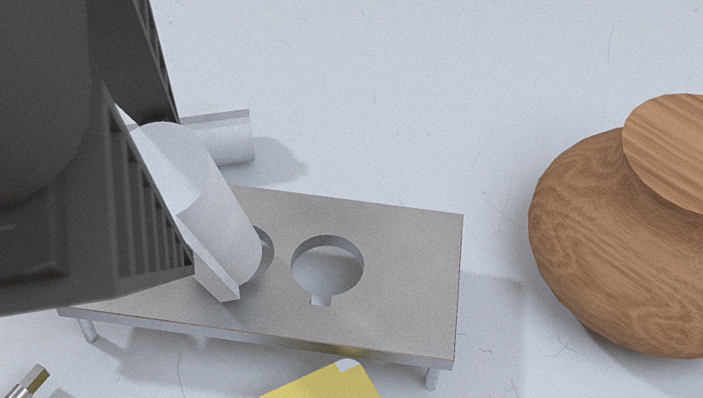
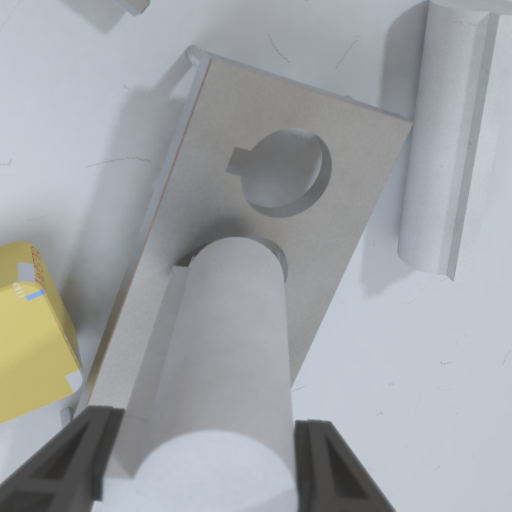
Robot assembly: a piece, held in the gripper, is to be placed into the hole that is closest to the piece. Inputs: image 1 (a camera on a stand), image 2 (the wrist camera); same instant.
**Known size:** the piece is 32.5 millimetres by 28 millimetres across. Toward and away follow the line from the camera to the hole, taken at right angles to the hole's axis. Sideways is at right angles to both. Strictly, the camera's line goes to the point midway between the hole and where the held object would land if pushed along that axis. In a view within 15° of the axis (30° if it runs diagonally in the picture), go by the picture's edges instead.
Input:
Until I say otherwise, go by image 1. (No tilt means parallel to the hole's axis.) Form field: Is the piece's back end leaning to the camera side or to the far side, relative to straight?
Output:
The back end leans 20° to the camera side.

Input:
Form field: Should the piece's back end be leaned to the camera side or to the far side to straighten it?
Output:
The back end should be leaned 20° to the far side.

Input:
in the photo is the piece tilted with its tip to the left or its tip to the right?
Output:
right

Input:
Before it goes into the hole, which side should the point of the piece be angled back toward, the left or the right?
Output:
It should be angled back toward the left.

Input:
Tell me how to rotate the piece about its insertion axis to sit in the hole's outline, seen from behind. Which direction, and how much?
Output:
Clockwise, 16 degrees

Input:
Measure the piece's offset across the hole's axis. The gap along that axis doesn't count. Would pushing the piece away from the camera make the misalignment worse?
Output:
No

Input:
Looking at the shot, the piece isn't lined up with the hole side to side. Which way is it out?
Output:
Left
